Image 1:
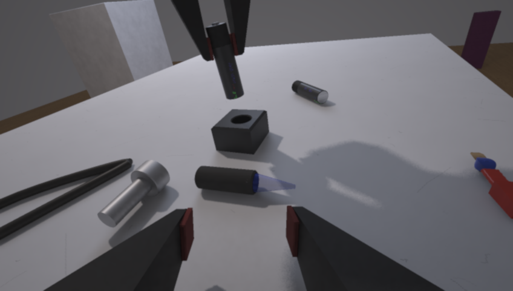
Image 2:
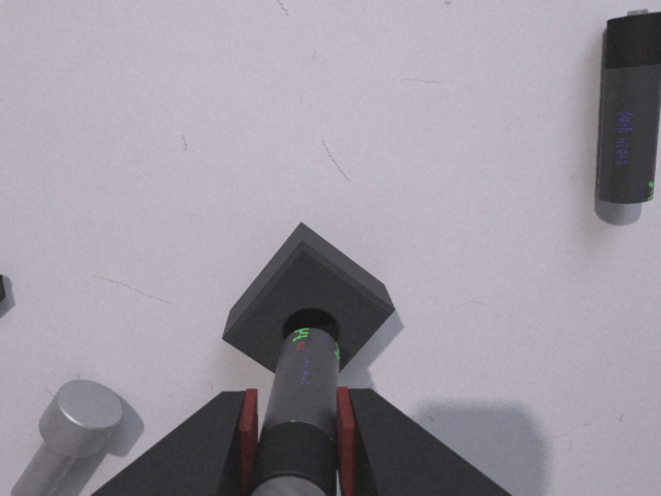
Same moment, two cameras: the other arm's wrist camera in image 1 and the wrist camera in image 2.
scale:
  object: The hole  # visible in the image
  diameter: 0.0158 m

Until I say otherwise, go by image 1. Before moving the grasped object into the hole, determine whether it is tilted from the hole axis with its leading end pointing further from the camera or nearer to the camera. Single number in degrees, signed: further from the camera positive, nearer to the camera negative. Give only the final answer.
0

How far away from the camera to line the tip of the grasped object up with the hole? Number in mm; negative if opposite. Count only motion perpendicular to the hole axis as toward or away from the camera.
-4.1

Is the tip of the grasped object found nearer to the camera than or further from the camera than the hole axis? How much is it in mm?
Further, 4.1 mm

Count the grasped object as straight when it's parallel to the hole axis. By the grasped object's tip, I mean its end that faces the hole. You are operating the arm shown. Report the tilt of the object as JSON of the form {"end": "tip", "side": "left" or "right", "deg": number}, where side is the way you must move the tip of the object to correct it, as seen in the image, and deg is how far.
{"end": "tip", "side": "left", "deg": 5}

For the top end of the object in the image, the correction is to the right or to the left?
right
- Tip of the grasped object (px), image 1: [235, 96]
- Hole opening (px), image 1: [241, 119]
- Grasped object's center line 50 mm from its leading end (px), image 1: [215, 24]
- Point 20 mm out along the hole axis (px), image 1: [237, 94]
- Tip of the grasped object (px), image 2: [310, 353]
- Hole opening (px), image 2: [311, 336]
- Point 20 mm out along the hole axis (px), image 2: [313, 373]
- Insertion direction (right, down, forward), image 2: [-0.06, -0.30, 0.95]
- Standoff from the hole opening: 17.9 mm
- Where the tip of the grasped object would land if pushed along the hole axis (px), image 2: [308, 322]
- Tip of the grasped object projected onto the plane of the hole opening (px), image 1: [239, 117]

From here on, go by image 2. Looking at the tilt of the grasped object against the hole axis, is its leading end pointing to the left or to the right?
Right

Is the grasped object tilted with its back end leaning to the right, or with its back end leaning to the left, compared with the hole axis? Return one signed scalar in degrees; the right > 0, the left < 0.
-5
